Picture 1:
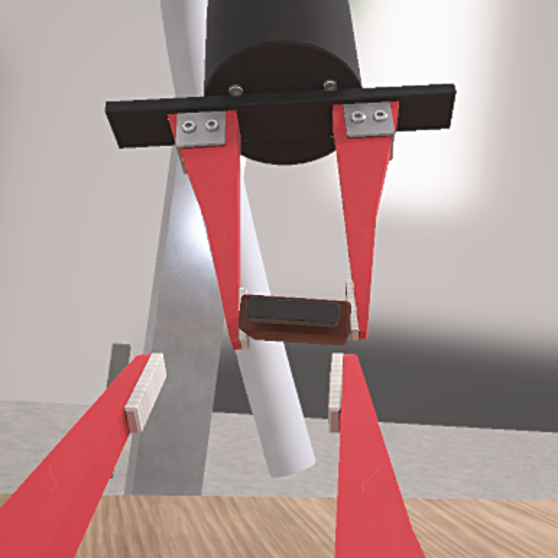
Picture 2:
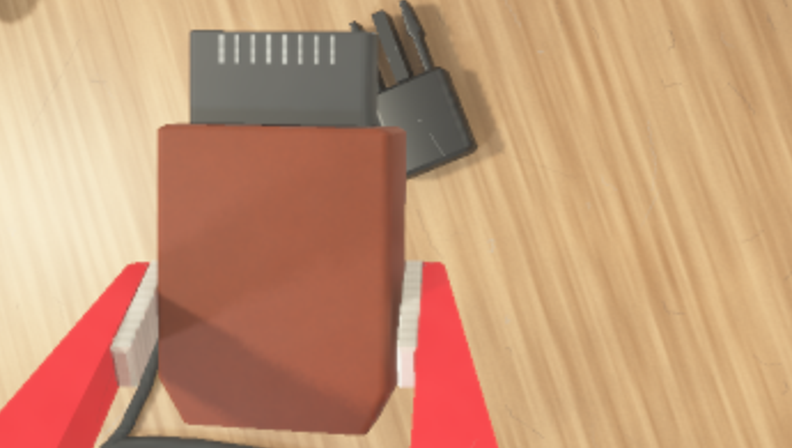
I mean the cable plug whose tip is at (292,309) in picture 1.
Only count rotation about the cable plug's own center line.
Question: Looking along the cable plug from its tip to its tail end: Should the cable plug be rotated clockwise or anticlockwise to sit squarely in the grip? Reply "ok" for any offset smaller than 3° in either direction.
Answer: anticlockwise
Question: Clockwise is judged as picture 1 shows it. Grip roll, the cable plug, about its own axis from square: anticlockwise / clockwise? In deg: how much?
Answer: clockwise, 9°
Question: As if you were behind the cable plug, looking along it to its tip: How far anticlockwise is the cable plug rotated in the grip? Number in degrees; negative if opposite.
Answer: 9
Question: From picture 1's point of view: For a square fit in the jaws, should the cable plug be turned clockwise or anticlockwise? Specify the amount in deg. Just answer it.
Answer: anticlockwise, 9°
